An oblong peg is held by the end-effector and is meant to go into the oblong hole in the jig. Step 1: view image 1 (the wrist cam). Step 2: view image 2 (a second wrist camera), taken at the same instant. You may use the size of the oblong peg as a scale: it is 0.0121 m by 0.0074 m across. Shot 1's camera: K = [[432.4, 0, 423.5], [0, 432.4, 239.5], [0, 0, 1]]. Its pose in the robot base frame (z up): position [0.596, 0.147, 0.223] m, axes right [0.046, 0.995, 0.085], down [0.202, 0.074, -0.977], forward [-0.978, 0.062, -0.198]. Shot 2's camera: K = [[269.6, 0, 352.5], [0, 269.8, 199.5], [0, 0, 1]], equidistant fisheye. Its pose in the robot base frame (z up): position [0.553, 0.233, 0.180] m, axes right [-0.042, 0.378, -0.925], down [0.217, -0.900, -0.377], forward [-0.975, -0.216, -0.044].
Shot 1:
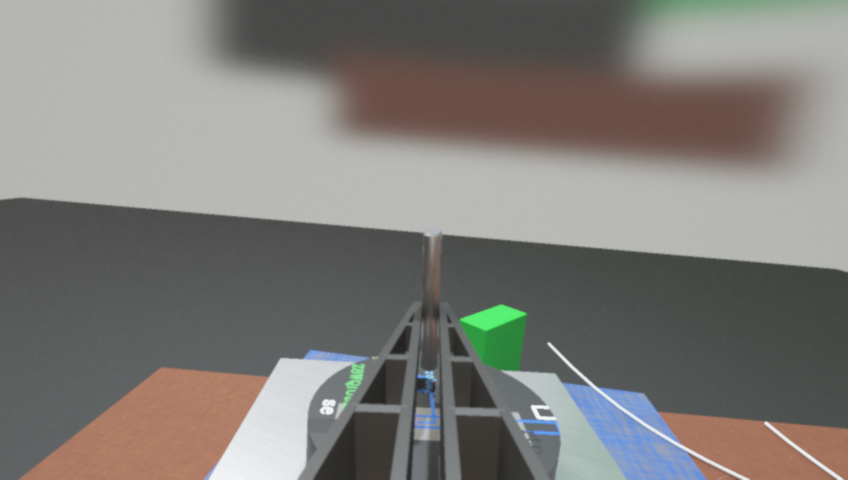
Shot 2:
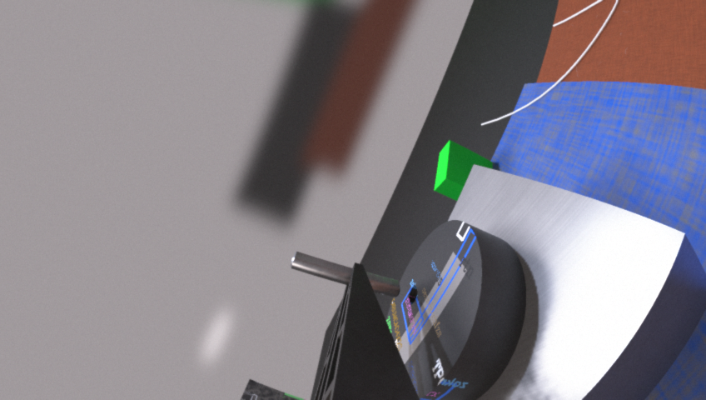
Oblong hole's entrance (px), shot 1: (425, 384)
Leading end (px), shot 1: (429, 364)
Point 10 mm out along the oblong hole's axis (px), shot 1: (427, 364)
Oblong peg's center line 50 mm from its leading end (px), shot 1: (432, 256)
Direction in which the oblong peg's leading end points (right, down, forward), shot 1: [-0.02, 0.97, 0.26]
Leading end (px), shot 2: (397, 289)
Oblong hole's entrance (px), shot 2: (412, 294)
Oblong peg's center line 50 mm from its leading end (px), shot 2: (312, 265)
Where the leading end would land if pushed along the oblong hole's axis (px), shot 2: (413, 294)
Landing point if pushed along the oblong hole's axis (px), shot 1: (427, 385)

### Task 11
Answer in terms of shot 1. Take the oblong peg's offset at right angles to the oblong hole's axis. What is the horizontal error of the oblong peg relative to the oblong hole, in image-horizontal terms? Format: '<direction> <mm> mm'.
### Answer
right 0.9 mm

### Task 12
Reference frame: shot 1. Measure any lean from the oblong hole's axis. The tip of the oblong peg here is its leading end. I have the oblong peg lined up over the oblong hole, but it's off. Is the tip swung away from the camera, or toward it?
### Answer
Away from the camera.

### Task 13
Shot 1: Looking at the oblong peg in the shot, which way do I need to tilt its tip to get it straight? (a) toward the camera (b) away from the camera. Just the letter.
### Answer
a

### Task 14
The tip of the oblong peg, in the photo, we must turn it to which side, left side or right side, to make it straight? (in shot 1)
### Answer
left

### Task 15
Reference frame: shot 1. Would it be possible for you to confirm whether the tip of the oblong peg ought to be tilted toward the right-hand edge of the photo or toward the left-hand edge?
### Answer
It ought to be tilted toward the left-hand edge.

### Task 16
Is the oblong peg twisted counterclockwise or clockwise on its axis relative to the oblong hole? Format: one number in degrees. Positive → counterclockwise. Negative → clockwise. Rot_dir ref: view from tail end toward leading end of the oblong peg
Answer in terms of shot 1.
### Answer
-4

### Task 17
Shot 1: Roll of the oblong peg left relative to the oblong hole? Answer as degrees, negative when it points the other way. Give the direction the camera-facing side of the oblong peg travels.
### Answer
4
